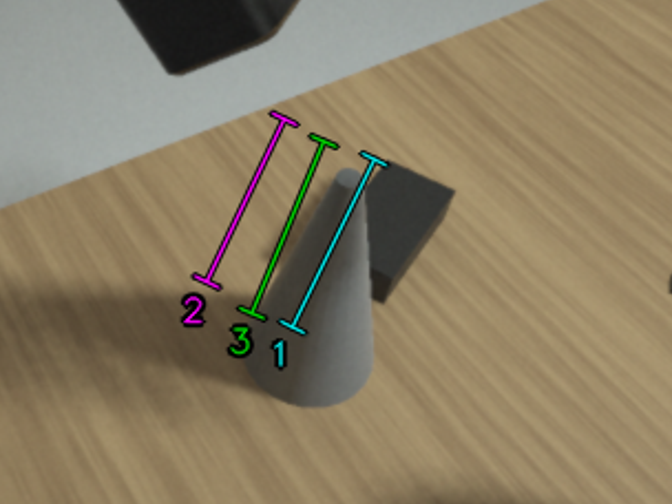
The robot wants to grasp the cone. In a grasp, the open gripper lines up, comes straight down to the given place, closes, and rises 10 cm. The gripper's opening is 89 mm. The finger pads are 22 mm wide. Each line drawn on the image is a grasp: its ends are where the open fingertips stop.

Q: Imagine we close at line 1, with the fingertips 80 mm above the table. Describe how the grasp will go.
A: It's held firmly, and lifts cleanly.
